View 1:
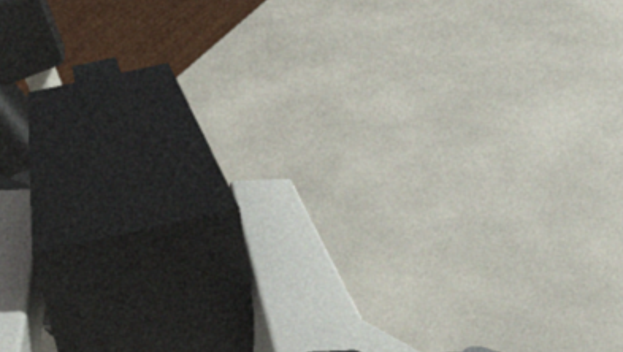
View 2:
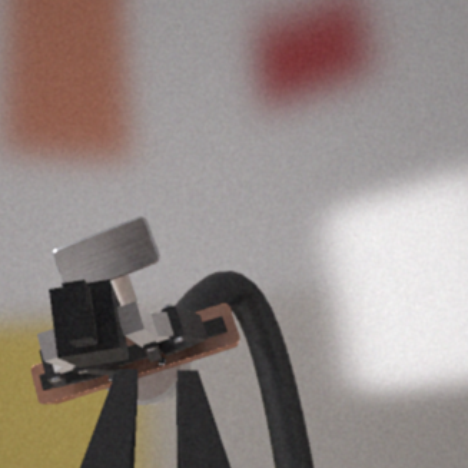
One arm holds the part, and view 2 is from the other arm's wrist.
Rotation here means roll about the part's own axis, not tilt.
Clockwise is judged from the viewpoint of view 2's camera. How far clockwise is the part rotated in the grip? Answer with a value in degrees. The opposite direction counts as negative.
8

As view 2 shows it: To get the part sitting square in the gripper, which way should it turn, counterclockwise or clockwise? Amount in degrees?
Counterclockwise, 8°
